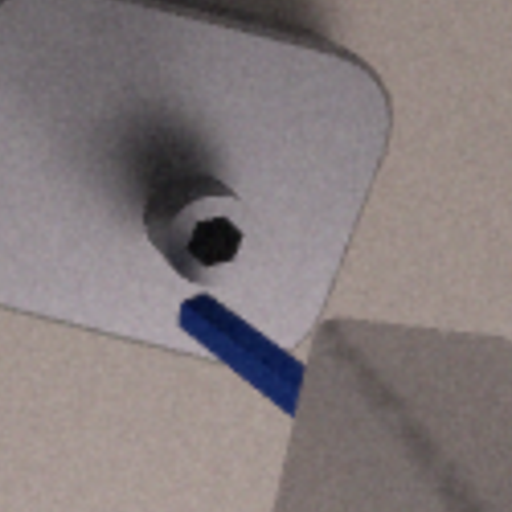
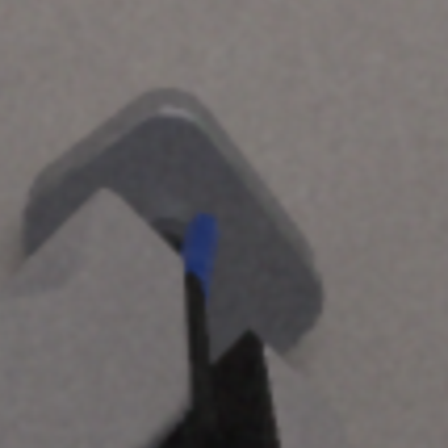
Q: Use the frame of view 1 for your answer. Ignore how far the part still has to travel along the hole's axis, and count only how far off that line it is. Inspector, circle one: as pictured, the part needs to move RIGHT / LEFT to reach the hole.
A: Right

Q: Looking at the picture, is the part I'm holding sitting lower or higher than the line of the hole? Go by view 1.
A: lower

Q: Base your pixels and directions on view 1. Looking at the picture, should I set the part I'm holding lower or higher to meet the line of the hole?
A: higher

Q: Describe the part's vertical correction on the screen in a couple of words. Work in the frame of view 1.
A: Move it up

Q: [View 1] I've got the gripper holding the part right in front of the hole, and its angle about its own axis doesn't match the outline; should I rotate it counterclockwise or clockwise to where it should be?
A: Rotate it 8.1° clockwise.

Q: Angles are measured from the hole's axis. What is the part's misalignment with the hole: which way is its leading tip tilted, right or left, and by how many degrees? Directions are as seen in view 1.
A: Left, 6.7 degrees
